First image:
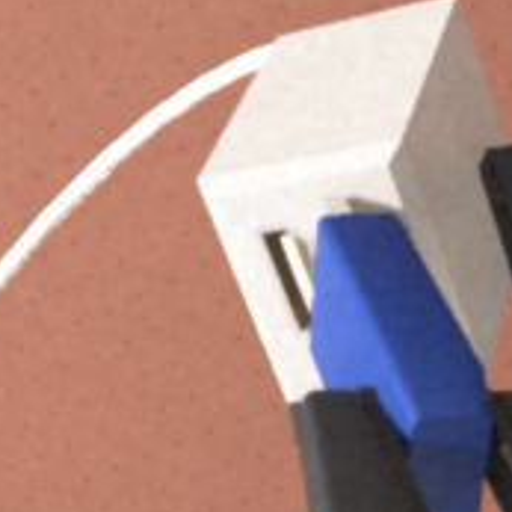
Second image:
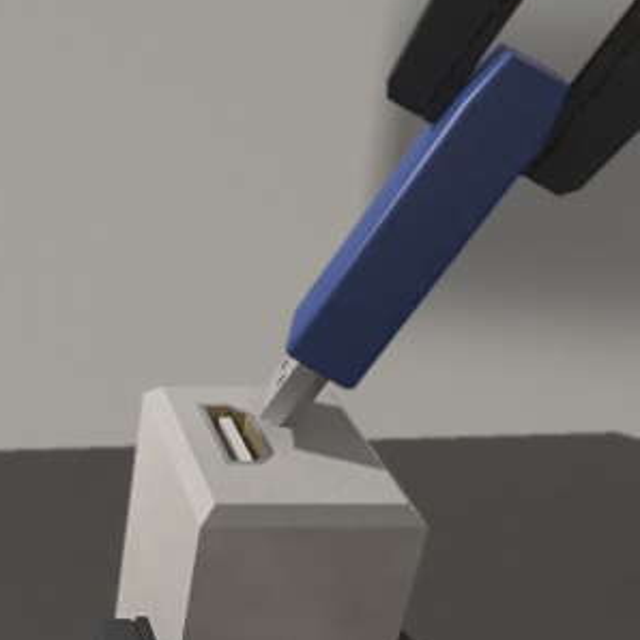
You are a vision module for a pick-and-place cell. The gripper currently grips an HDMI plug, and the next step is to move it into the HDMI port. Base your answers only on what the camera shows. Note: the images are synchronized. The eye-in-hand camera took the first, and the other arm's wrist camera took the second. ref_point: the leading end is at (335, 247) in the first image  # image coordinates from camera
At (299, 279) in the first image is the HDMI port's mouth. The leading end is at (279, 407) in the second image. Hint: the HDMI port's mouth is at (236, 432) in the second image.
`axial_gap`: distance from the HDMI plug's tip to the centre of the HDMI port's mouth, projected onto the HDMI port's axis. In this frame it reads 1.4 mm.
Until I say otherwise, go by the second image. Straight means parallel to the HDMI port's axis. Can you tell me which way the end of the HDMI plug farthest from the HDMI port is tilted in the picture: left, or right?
Right

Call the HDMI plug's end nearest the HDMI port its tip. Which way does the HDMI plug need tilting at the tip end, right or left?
Right

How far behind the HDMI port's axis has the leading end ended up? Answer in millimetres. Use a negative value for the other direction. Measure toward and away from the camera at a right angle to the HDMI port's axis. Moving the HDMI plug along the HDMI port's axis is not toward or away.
6

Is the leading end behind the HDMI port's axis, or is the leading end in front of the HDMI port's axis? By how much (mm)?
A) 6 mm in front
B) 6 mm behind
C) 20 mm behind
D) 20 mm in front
B

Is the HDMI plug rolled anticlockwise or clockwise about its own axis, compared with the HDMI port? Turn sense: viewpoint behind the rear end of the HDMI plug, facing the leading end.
Clockwise

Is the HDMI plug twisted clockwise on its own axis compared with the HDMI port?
Yes
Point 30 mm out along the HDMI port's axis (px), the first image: (238, 425)
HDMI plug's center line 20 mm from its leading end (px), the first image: (375, 331)
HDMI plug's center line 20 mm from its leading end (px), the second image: (375, 277)
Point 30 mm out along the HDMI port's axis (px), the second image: (276, 201)
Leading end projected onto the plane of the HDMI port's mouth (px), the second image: (277, 416)
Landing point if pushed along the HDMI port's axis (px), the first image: (337, 241)
